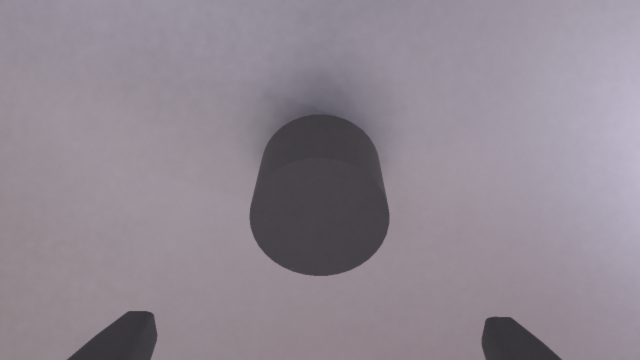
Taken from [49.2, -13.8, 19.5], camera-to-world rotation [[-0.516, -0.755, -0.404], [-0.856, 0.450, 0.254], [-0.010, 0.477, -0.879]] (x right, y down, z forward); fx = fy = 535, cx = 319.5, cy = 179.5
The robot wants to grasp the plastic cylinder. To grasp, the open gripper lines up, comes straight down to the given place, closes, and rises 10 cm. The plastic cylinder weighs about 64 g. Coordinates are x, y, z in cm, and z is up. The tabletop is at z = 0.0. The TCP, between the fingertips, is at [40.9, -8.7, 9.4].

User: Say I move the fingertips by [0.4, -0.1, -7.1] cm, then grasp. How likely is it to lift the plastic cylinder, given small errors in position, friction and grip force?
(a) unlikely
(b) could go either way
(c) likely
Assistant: c

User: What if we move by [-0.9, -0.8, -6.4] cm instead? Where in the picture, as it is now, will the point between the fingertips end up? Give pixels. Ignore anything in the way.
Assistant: [353, 207]
